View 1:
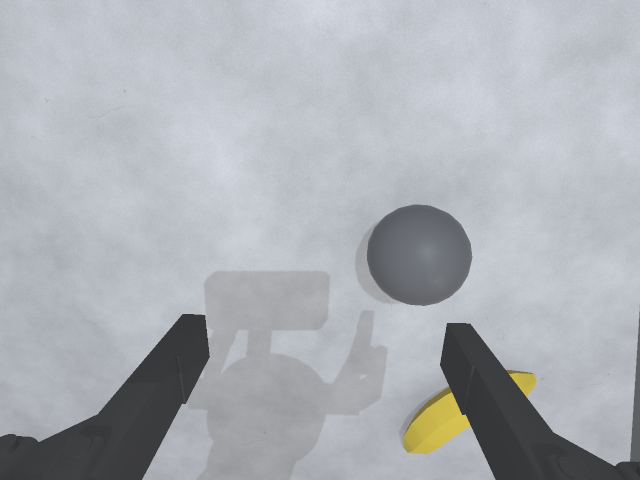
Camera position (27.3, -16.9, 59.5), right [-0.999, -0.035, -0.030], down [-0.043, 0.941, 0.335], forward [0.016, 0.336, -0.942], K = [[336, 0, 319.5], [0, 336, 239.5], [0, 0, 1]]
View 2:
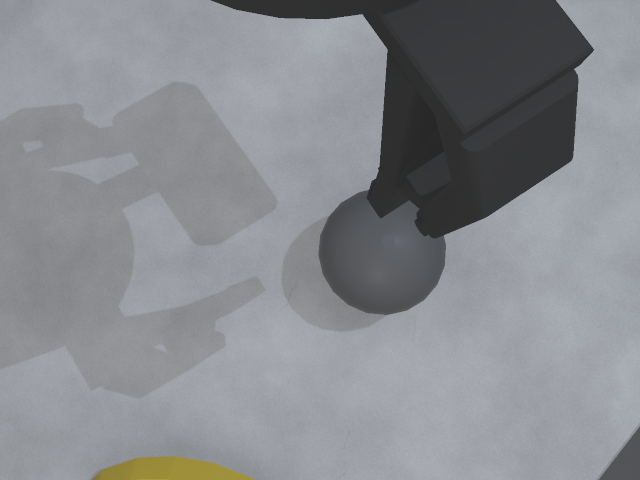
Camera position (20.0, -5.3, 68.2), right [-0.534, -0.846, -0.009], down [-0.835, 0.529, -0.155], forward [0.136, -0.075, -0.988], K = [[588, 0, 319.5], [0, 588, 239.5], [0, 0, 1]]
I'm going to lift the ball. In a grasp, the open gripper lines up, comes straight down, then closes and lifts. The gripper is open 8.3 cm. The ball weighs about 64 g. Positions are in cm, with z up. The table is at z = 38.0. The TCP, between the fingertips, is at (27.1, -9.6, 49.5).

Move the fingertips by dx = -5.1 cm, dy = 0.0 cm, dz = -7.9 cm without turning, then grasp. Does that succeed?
Yes

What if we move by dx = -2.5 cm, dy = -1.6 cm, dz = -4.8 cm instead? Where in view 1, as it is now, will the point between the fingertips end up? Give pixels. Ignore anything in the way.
(380, 251)

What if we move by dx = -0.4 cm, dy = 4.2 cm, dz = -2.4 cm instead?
(330, 385)

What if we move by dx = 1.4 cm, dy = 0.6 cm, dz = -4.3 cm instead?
(297, 294)

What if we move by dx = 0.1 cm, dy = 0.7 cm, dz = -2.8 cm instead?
(322, 313)

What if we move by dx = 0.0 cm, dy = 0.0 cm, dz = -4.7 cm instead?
(326, 280)

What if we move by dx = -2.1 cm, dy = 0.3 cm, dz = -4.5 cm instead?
(370, 289)

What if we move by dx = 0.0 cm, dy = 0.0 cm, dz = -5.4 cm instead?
(326, 274)

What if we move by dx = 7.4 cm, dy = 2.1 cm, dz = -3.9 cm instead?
(171, 319)
